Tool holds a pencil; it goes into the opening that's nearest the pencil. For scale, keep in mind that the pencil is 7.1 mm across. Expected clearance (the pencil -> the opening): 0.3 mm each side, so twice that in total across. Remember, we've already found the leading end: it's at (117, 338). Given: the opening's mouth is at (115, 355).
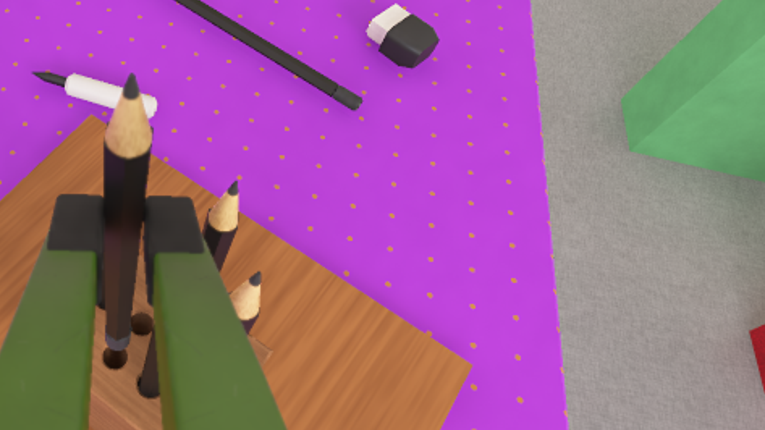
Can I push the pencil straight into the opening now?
Not yet. Swing the pencil's tail end 7 deg to the far side, pivoting on its leading end. Then push it straight in.
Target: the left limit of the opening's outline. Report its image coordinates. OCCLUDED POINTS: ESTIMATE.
(102, 354)
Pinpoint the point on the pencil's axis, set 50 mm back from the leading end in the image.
(120, 287)
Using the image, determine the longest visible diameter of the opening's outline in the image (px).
25 px
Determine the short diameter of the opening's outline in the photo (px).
25 px
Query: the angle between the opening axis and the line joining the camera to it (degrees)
19 deg
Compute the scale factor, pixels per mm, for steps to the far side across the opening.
3.3
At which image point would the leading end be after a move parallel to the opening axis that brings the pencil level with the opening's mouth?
(115, 355)
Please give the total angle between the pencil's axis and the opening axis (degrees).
7 deg
